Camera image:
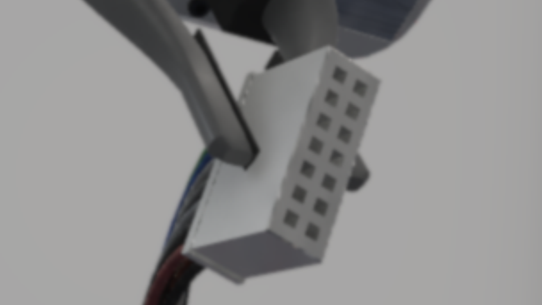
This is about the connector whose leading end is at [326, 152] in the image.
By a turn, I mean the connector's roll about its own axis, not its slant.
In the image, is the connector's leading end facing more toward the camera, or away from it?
toward

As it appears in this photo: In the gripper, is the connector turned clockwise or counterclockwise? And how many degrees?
clockwise, 17.1°
